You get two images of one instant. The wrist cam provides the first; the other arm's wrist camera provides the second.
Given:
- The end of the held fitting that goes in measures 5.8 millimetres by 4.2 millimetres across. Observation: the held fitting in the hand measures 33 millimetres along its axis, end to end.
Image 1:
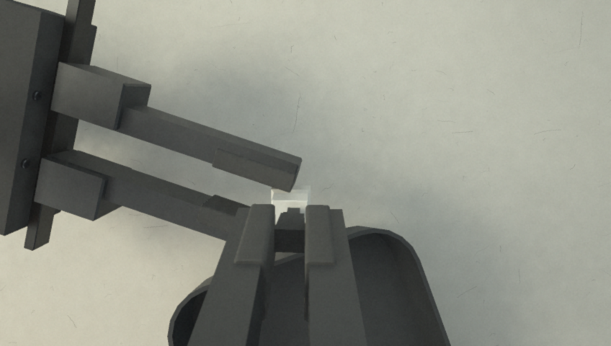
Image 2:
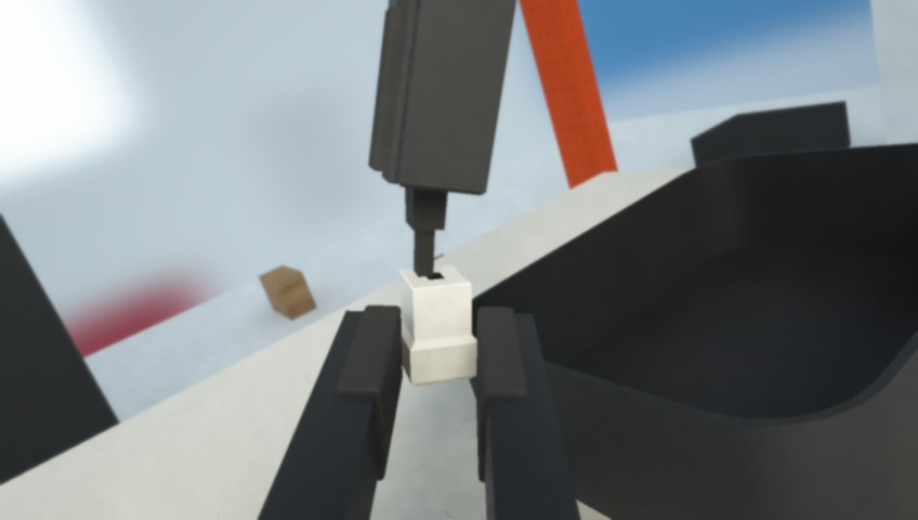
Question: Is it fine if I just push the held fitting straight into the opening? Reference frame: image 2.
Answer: No. Tilt the held fitting's back end 3° left, pivoting on its tip. Shift the held fitting 2.9 mm right and 1.4 mm closer to the camera. Then guide it straight in.
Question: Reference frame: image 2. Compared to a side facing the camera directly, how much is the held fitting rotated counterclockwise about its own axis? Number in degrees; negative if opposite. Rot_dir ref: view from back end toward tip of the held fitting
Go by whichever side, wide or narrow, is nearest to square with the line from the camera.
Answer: 13
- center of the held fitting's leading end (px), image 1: (293, 211)
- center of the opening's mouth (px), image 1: (289, 216)
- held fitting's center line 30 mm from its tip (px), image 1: (290, 237)
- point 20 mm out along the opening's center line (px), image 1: (287, 231)
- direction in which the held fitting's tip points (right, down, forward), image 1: [0.02, -0.25, 0.97]
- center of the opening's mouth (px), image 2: (434, 276)
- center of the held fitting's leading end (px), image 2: (423, 273)
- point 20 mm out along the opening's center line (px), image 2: (432, 200)
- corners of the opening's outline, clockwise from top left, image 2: (423, 273), (439, 272), (445, 278), (428, 280)
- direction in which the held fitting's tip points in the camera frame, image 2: [-0.05, 0.96, 0.28]
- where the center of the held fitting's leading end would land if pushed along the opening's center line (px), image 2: (423, 274)
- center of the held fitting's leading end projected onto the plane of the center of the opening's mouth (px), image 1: (293, 211)
